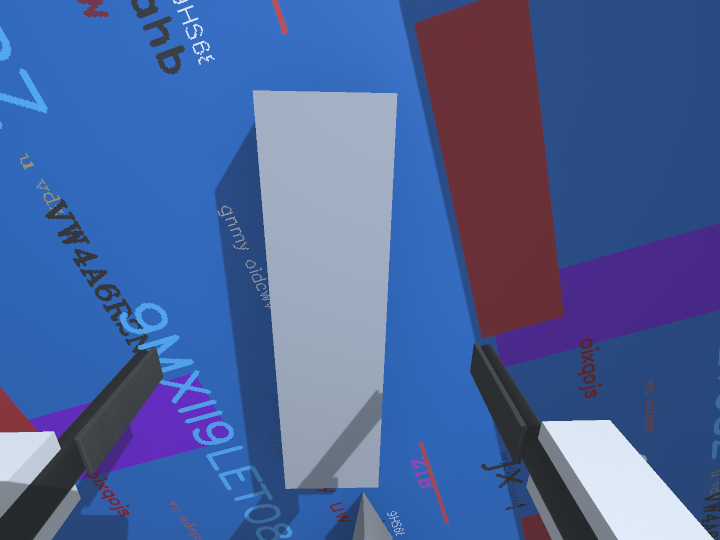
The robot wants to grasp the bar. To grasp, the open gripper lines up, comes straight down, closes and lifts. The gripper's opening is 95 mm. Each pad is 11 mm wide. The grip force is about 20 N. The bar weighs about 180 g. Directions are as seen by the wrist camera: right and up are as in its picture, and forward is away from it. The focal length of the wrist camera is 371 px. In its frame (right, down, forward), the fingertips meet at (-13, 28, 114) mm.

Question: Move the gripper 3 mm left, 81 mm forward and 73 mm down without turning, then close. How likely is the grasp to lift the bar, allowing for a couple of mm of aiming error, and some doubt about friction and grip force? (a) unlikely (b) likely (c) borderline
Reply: c

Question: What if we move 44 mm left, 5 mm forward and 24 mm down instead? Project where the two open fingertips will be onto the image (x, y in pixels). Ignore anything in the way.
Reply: (31, 434) and (332, 428)

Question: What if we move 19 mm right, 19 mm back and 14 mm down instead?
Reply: (194, 437) and (568, 429)
